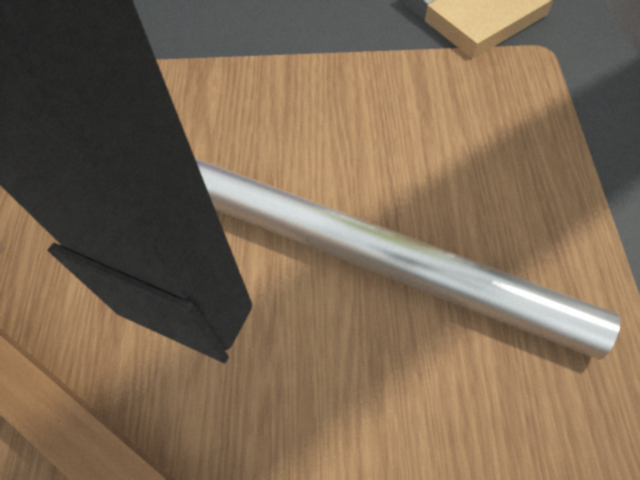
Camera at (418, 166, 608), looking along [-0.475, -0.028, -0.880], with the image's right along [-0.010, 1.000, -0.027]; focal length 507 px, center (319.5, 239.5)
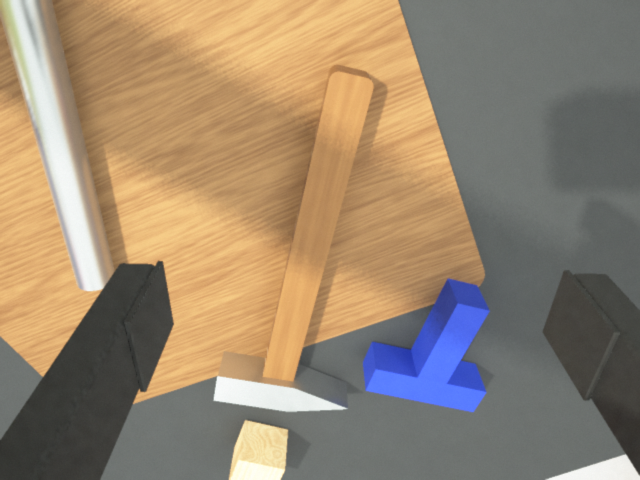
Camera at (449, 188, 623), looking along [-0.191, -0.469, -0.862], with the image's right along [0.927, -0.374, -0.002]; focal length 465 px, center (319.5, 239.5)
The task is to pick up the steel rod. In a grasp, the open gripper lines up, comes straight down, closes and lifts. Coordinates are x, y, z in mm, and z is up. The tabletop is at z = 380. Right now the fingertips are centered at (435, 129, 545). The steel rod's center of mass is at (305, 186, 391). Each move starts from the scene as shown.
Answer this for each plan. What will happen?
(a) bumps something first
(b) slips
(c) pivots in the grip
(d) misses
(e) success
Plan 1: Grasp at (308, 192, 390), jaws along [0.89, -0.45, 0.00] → e
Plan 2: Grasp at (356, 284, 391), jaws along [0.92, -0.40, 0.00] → c
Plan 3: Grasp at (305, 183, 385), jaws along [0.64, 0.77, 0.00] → a
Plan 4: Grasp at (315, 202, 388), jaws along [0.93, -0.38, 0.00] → e
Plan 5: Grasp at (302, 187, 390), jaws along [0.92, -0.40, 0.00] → e
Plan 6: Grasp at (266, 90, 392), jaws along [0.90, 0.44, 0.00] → b
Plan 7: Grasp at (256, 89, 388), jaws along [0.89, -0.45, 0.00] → c
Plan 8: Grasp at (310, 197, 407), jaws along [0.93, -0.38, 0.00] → d
